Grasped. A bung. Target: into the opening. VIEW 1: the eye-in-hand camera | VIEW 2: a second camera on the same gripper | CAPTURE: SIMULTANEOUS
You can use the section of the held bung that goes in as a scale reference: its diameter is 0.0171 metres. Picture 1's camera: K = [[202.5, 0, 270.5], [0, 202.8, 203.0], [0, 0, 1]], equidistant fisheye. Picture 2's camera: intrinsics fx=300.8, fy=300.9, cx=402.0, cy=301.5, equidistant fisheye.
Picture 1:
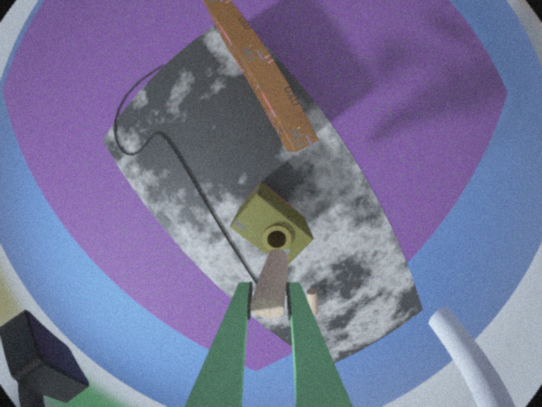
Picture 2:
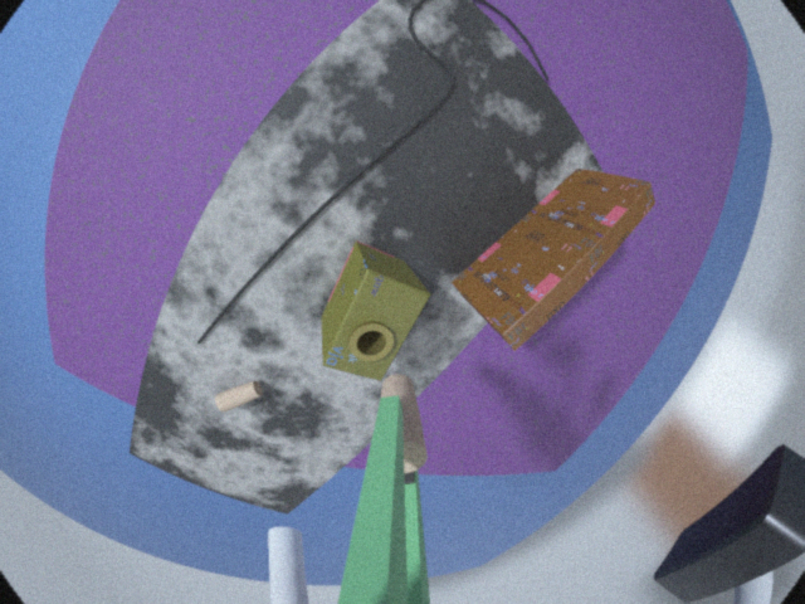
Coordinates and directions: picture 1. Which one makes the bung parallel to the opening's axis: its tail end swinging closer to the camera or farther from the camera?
Closer
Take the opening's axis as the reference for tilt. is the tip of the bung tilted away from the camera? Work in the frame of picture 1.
no
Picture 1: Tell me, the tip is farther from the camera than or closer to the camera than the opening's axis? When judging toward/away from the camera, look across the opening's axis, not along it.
Closer
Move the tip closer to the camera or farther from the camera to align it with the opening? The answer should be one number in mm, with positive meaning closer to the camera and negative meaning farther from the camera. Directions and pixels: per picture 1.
-6.1
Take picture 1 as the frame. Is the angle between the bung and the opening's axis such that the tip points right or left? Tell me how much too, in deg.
9° right
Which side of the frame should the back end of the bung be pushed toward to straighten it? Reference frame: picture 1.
Right
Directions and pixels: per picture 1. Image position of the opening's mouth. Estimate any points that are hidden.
(276,239)
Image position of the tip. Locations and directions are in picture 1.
(277,256)
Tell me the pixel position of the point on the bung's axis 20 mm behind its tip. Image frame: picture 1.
(273,277)
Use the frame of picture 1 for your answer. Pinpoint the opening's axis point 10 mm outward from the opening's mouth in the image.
(277,244)
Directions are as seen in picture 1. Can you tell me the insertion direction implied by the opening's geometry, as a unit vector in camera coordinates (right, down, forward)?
[0.01, -0.26, 0.96]
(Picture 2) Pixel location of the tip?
(397,386)
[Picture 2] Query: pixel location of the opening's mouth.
(371,343)
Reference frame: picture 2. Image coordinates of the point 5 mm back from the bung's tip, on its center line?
(398,393)
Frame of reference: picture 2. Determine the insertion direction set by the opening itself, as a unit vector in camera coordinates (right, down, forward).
[-0.24, -0.43, 0.87]
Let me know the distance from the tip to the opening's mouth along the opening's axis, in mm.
41.1
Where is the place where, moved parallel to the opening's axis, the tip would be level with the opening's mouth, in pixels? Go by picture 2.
(381,340)
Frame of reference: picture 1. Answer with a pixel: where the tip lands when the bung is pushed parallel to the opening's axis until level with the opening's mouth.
(276,233)
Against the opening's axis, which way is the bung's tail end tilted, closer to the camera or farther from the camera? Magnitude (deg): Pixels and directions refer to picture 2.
9° closer
